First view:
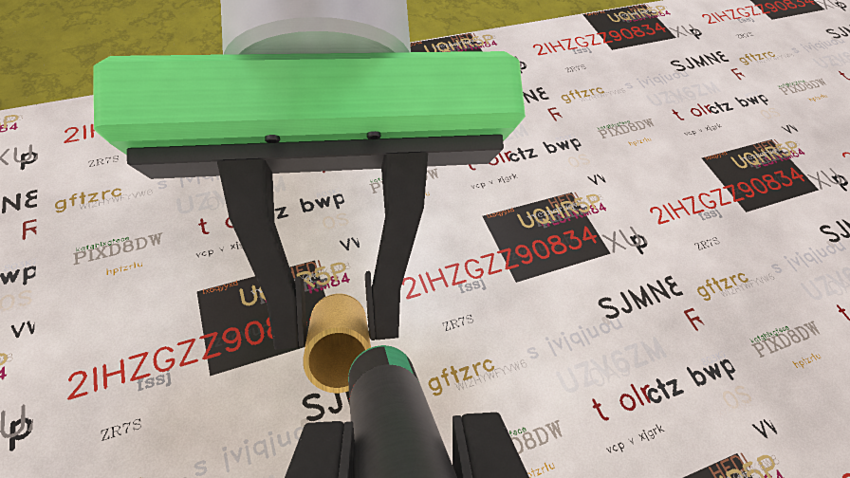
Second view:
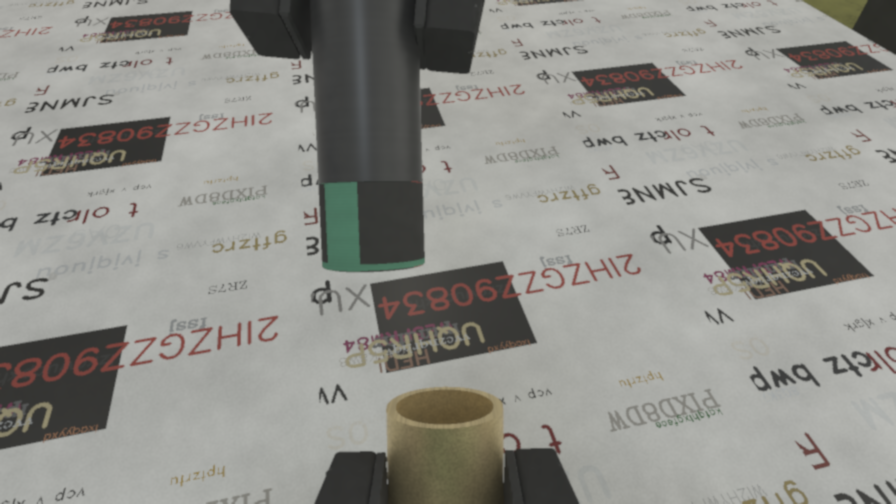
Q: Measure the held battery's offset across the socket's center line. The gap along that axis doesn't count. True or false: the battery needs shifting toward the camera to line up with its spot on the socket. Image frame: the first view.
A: False
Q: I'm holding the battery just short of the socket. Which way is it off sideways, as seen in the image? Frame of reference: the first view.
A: Right.
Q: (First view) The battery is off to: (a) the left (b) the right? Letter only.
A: b
